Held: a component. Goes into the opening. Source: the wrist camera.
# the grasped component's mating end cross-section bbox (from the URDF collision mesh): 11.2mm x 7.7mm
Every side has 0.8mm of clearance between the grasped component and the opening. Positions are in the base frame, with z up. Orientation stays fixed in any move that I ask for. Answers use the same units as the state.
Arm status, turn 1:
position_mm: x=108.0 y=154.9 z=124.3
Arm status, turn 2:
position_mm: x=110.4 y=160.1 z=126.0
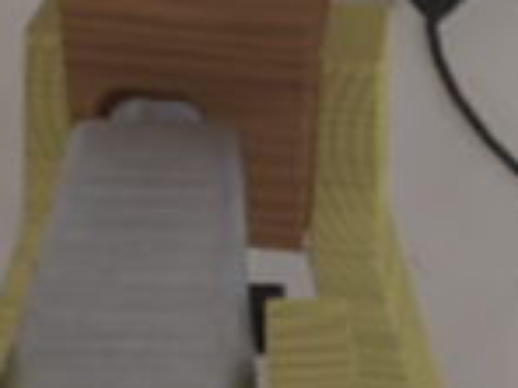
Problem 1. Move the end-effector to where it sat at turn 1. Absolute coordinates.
x=108.0 y=154.9 z=124.3
